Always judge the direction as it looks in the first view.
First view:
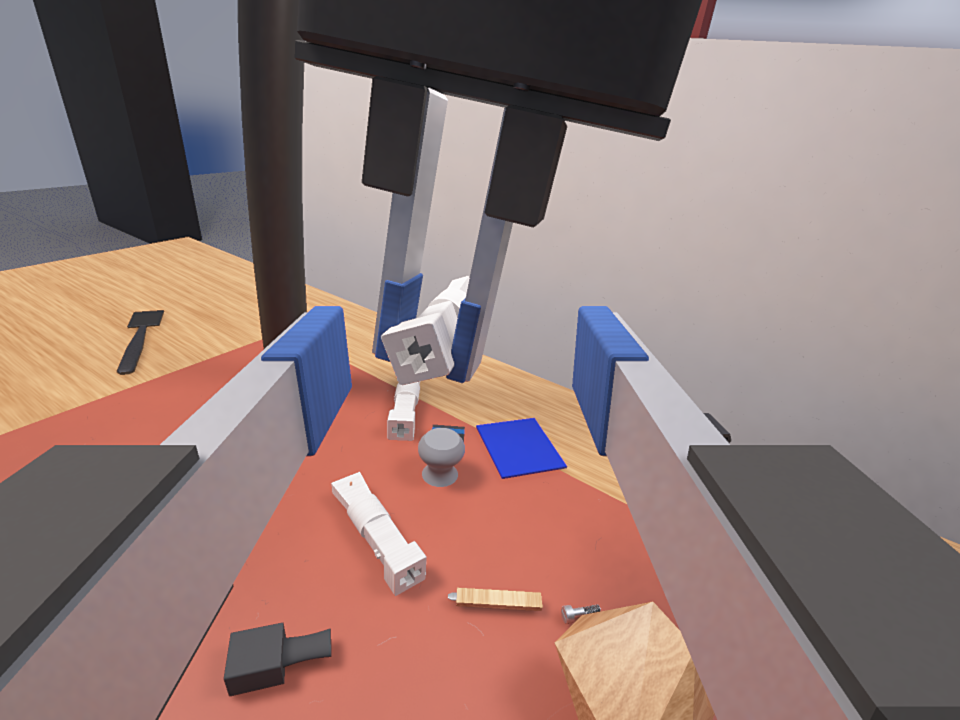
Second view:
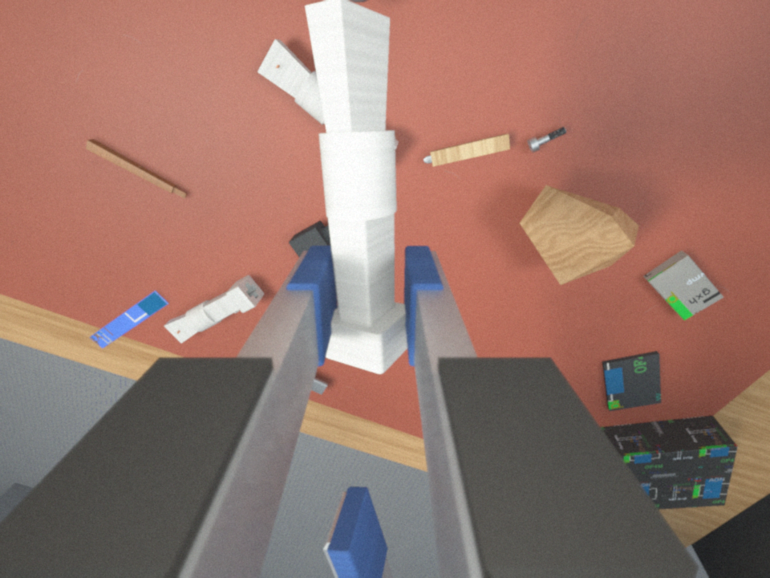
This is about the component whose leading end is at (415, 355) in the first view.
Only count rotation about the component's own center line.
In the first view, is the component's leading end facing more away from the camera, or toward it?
Toward

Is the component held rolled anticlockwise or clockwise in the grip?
Anticlockwise
